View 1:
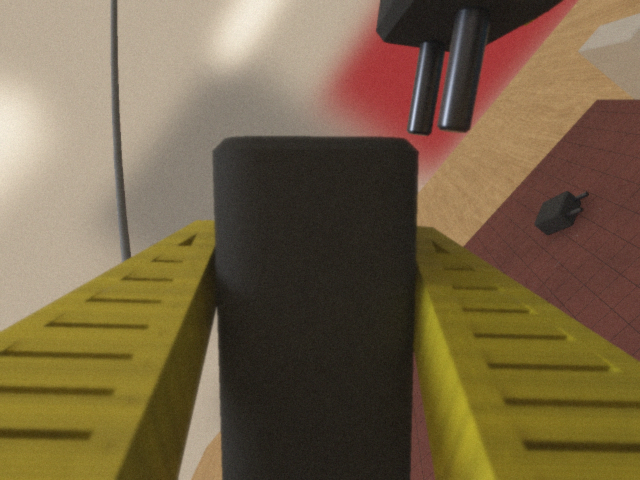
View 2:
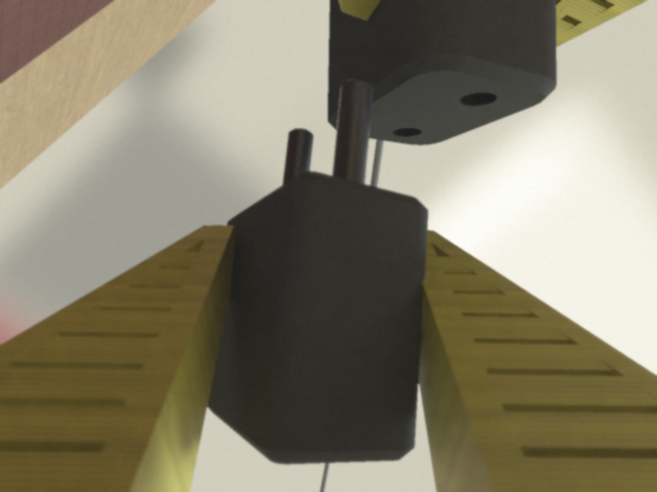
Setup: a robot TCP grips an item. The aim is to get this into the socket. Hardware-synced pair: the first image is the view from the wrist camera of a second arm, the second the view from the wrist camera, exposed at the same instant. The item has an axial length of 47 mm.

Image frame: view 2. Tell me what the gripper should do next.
Swing the item's back end 4° to the right and 8° further from the camera, pivoting on its tip. Shift the item 0.0180 m to the right and 0.0103 m further from the camera. Then push it straight in.

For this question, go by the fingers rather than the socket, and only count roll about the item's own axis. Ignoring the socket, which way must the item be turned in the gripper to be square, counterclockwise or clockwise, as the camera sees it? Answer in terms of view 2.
It must be turned counterclockwise in the gripper.

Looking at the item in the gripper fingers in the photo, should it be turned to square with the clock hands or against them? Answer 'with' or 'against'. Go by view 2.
against
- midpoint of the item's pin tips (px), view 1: (433, 133)
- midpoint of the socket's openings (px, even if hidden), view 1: (299, 146)
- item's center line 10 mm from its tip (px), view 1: (444, 65)
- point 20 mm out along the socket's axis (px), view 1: (298, 6)
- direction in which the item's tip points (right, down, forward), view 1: [-0.12, 0.97, 0.19]
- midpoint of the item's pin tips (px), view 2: (326, 111)
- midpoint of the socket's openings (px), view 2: (438, 117)
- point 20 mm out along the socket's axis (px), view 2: (438, 234)
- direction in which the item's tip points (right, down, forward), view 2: [0.10, -0.98, 0.18]
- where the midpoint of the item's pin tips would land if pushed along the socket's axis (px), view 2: (326, 97)
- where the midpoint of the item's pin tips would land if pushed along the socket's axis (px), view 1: (432, 147)

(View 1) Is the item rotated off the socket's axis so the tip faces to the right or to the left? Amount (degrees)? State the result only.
left, 8°

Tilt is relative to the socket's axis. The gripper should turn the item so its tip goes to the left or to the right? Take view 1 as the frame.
So the tip goes to the right.
